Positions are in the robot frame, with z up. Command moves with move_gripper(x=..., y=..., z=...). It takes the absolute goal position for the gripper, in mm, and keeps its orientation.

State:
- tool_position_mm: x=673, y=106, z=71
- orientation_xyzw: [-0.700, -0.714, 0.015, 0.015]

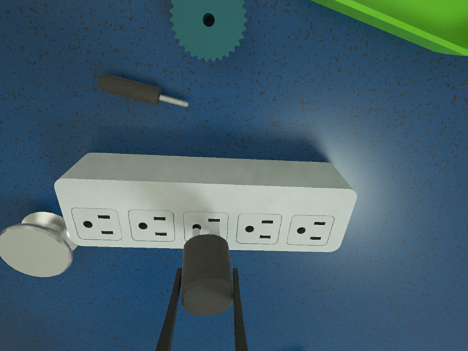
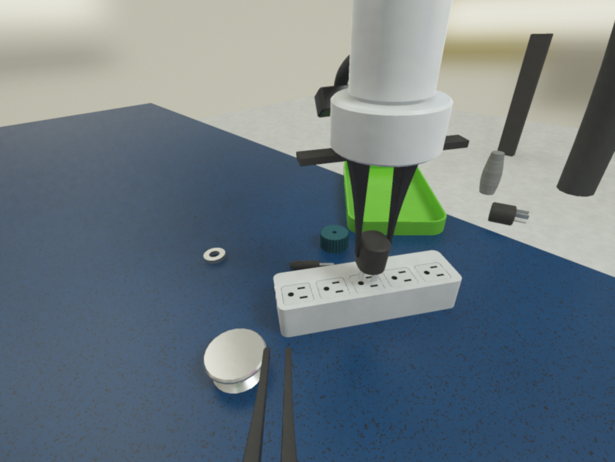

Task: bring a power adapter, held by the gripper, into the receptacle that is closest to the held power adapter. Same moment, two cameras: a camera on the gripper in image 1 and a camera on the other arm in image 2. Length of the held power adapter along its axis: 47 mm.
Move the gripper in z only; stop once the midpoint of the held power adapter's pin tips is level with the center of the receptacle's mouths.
move_gripper(x=673, y=106, z=66)
